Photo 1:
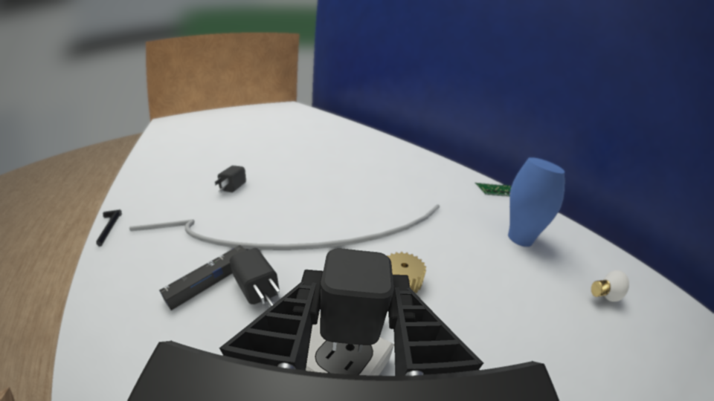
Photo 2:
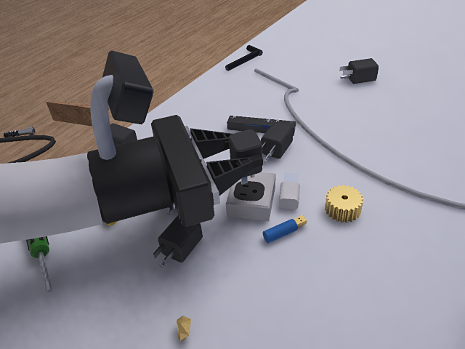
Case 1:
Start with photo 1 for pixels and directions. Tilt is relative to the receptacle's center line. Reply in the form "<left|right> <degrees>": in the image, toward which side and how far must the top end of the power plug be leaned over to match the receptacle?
left 2
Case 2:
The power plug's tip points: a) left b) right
a
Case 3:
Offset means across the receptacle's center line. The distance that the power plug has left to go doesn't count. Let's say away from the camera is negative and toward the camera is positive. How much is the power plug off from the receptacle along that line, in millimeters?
+2 mm
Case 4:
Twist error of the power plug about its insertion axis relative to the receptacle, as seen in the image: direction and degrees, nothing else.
counterclockwise 30°
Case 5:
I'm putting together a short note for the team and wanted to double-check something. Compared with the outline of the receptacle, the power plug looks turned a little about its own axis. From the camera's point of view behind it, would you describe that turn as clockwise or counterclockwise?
Counterclockwise
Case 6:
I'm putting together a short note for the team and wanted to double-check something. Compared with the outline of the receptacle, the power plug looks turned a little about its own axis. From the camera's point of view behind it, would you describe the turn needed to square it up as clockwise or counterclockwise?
Clockwise
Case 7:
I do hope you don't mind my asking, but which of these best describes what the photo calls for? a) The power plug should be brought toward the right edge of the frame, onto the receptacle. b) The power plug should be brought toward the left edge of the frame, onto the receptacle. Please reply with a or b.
b
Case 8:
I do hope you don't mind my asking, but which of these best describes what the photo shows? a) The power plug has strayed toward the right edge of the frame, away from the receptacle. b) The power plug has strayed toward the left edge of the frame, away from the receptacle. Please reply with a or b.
a
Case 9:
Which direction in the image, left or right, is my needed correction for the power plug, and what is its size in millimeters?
Left, 1 mm
